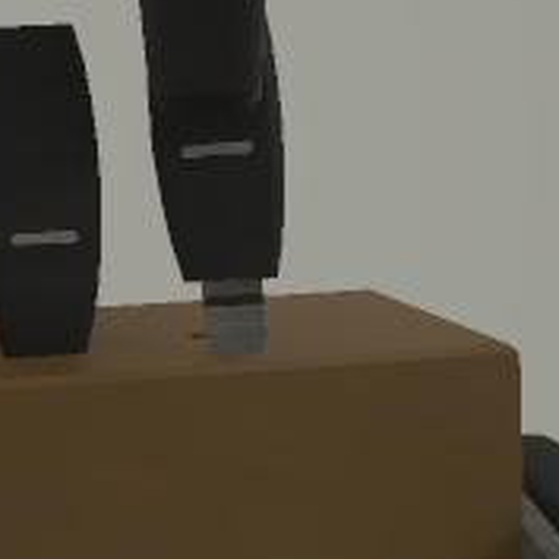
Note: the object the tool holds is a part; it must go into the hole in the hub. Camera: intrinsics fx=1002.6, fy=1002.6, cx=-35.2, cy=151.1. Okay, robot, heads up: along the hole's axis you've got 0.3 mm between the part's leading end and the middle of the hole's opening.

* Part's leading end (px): [238, 353]
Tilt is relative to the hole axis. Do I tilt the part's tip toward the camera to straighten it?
No.
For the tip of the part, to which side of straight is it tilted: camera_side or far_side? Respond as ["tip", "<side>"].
["tip", "camera_side"]
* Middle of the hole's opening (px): [219, 334]
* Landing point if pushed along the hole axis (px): [238, 358]
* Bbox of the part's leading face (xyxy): [214, 352, 262, 354]
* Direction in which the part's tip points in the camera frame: [0.05, 0.99, -0.15]
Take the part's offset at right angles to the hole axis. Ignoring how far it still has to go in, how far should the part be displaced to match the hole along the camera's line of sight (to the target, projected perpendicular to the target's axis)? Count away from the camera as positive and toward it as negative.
+6.3 mm
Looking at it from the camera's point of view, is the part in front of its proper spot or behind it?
front
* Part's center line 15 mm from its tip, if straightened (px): [230, 126]
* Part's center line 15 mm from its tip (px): [217, 129]
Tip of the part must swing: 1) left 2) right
1
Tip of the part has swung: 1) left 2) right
2
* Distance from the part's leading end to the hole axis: 6.4 mm
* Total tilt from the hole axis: 12°
